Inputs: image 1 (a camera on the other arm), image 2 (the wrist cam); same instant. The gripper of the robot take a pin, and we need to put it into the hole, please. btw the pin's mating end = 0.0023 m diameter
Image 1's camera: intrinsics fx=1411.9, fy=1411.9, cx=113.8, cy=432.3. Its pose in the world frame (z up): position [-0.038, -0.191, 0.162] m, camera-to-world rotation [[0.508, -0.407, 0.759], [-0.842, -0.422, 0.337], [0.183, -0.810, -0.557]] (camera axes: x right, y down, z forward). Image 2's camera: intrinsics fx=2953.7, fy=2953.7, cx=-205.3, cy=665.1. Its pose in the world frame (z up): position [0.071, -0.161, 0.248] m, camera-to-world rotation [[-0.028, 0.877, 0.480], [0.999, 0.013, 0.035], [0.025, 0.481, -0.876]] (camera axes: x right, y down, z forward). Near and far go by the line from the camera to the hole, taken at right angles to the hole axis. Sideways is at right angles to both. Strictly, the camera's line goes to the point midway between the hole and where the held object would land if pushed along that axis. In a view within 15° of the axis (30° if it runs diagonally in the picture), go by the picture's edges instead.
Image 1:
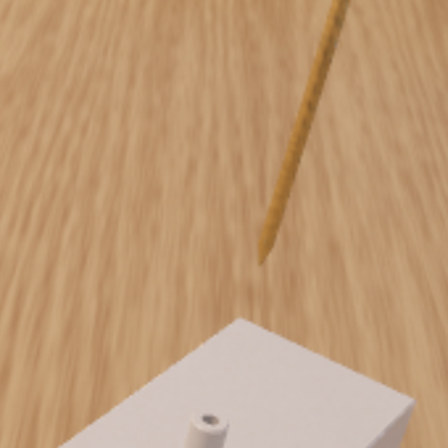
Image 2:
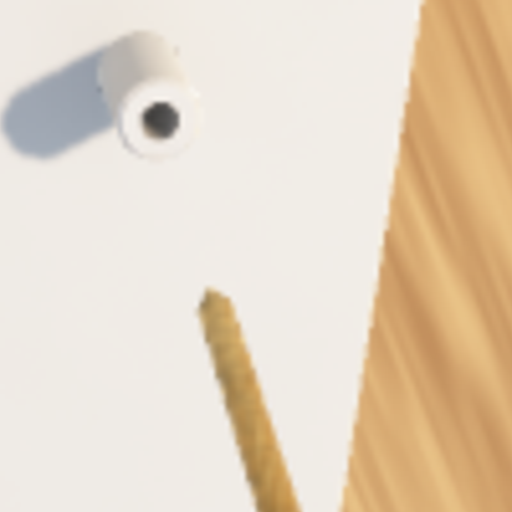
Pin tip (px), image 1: [259, 266]
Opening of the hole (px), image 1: [210, 419]
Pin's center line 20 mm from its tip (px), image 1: [297, 141]
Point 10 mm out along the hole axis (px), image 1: [225, 366]
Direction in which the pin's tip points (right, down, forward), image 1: [-0.21, 0.81, 0.55]
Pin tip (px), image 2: [209, 289]
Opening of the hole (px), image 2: [159, 121]
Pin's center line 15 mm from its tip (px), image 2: [239, 386]
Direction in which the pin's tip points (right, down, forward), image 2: [0.00, -0.50, 0.87]
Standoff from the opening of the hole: 26.7 mm
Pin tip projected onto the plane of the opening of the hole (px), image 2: [154, 153]
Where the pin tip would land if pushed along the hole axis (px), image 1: [218, 414]
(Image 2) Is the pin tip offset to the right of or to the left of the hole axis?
Left
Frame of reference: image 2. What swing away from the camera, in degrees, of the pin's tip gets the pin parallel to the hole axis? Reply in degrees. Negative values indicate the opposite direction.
0.5
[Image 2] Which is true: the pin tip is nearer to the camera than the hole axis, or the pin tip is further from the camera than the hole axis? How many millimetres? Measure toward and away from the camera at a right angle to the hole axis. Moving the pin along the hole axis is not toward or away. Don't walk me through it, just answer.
2.1 mm further
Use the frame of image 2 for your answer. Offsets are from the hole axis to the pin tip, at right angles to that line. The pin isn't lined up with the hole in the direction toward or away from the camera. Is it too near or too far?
Too far
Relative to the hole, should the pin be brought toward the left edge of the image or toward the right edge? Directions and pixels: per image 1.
It should be brought toward the left edge.
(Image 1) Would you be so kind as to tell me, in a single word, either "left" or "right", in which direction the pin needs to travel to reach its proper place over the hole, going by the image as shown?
left
